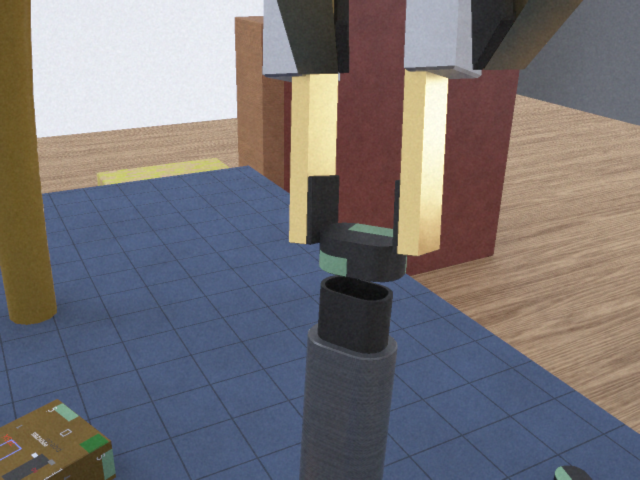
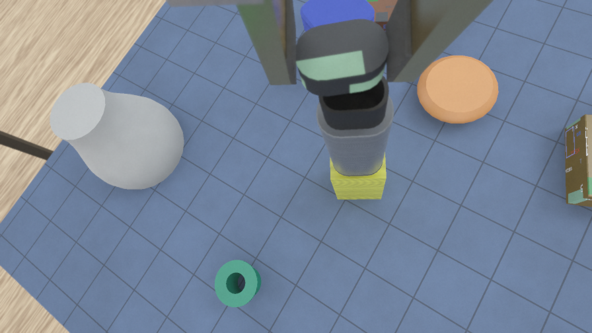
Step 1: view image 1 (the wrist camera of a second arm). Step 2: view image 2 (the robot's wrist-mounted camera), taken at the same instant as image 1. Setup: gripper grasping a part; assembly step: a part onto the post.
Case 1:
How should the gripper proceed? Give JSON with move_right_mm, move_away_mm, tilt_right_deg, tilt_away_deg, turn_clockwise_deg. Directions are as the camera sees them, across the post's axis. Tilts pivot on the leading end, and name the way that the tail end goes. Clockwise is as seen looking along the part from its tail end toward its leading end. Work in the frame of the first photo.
{"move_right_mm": -1.4, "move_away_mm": 6.4, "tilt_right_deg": 2, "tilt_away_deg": -1, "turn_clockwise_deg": 6}

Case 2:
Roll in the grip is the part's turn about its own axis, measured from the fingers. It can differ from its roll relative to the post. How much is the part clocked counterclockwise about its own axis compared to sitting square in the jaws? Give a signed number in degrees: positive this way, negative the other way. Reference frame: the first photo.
5

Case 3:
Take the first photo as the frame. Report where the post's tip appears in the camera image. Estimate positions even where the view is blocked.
(356, 288)

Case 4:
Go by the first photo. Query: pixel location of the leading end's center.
(362, 268)

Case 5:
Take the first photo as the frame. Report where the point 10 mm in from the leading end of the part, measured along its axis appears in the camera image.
(363, 243)

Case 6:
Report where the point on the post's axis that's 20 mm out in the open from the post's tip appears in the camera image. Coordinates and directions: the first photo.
(360, 240)

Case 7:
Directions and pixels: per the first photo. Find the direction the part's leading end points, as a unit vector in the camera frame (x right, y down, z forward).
[-0.02, 0.95, 0.32]

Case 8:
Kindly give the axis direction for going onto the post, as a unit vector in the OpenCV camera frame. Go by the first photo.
[-0.06, 0.94, 0.34]

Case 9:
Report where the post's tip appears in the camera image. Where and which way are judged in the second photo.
(352, 91)

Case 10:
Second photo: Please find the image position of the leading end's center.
(341, 68)

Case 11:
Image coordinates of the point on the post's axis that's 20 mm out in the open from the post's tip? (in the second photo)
(351, 68)

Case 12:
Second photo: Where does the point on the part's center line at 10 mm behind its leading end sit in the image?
(340, 54)

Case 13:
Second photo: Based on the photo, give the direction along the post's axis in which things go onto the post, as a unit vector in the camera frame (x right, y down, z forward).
[0.19, 0.21, 0.96]

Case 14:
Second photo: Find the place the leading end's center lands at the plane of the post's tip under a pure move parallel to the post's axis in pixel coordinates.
(343, 81)

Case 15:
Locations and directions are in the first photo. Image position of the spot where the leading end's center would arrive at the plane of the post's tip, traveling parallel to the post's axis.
(359, 295)
